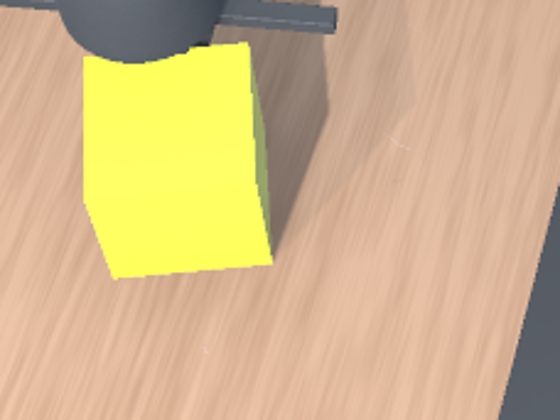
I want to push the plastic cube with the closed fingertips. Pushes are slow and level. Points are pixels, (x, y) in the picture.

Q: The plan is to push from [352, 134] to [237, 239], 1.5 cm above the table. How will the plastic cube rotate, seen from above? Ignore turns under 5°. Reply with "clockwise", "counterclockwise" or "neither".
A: clockwise
